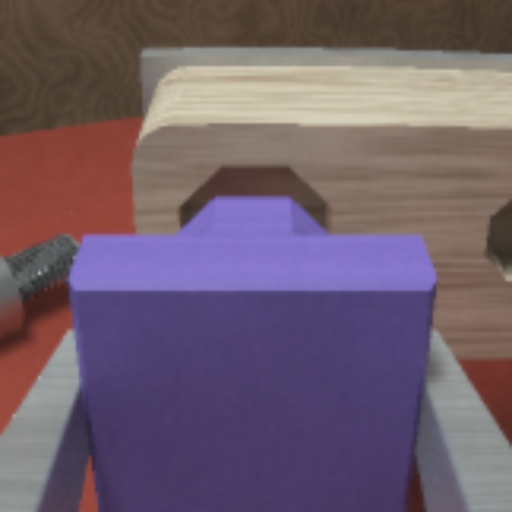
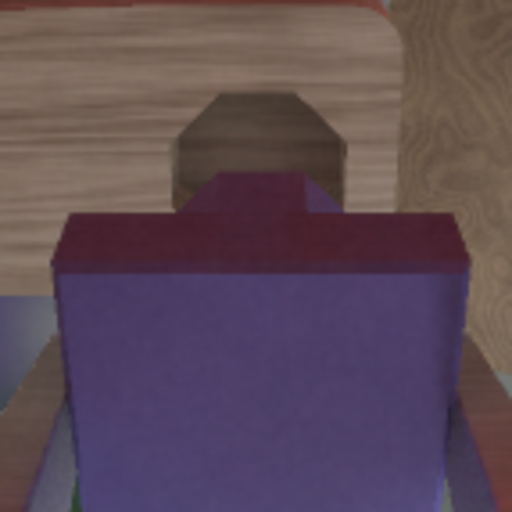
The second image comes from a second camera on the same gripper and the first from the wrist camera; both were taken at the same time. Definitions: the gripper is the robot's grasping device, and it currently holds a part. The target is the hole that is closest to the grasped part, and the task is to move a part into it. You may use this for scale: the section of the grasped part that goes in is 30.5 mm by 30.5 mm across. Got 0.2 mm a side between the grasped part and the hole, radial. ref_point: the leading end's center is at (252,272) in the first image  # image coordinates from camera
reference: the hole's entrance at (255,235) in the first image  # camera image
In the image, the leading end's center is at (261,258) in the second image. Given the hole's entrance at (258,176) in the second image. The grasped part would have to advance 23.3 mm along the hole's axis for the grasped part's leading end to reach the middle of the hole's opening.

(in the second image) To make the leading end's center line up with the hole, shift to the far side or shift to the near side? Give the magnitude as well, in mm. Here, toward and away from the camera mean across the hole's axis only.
4 mm to the near side
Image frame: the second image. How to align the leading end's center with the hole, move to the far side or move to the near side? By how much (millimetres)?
4 mm to the near side
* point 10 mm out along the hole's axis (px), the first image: (255,258)
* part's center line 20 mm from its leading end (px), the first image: (252,331)
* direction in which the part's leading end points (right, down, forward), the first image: [0.00, -0.49, 0.87]
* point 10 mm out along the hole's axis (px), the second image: (258,199)
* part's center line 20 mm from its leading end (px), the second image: (261,325)
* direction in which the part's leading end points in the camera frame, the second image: [0.00, -0.49, 0.87]
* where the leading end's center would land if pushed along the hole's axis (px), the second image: (261,196)
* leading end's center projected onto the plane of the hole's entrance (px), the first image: (252,217)
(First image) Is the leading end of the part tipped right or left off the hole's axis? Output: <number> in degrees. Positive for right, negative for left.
0
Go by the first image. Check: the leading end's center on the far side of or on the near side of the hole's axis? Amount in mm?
4 mm to the near side
